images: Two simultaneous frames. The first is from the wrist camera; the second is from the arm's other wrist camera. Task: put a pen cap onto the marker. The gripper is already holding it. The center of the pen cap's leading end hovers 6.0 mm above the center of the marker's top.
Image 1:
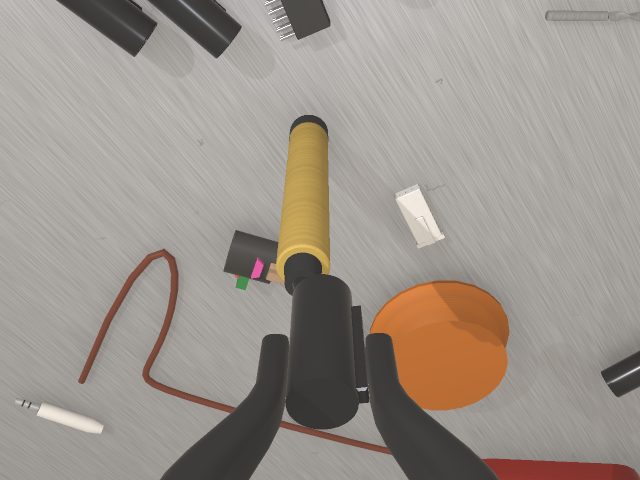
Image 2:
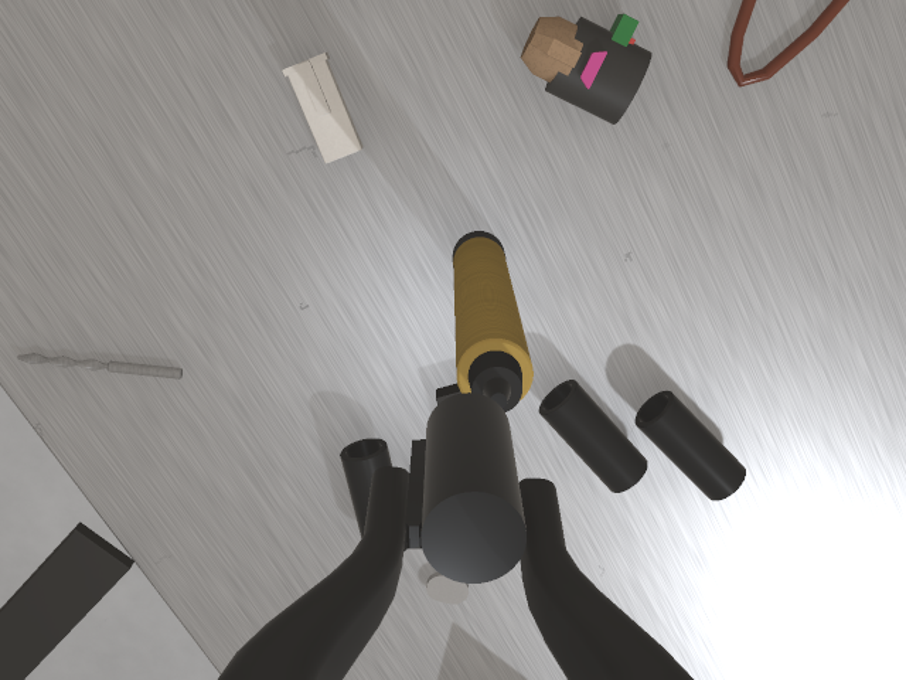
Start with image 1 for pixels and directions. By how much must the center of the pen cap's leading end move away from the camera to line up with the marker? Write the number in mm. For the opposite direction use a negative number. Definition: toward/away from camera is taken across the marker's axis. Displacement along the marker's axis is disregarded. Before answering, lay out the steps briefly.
Image 1: leading end at (322, 297), marker at (301, 296)
Image 2: leading end at (468, 430), marker at (498, 401)
Let g be the gap along the axis, d the offset away from image 1's camera, and s the offset to the right in image 1
s ≈ 5.5 mm
In image 1 it looks 0.2 mm out along the axis: 0.61 g + 0.79 d - 0.02 s = 0.2
In image 2 it looks 4.8 mm out along the axis: 0.4 g - 0.88 d - 0.25 s = 4.8
Solving: g = 6.0 mm, d = -4.3 mm
Final answer: 4.3
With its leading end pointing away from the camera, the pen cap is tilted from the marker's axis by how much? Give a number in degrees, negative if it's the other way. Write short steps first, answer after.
If it were straight, the pen cap would be seen about 38° from end-on
It's seen about 38° from end-on
Its rear end leans 38 - 38 = 0°
Final answer: 0
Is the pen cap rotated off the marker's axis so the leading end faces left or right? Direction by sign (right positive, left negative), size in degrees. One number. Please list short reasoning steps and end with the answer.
Leading end at (322, 297)
30 mm back along its center line: (322, 378)
If it were straight, that would be at (322, 378)
The difference has a component of 0.0 px left
At about 4.4 px/mm, that's 0.0 / 4.4 = 0.0 mm
Its rear end leans asin(0.0 / 30) = 0° that way
Final answer: 0
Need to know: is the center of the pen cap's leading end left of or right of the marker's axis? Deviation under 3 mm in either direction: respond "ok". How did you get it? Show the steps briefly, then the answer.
Leading end at (322, 297), marker at (301, 296)
Gap along the axis ≈ 6.0 mm
Pushed straight on, it lands at (322, 284)
Its miss has a component of 20.0 px right
Scale that way ≈ 3.61 px/mm
Offset = 20.0 / 3.61 = 5.5 mm
Final answer: Right
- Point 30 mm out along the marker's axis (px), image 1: (298, 372)
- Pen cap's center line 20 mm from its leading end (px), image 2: (470, 481)
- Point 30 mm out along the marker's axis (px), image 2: (508, 474)
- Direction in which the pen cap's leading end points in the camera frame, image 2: [-0.01, -0.34, 0.94]
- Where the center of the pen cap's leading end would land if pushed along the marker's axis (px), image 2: (467, 417)
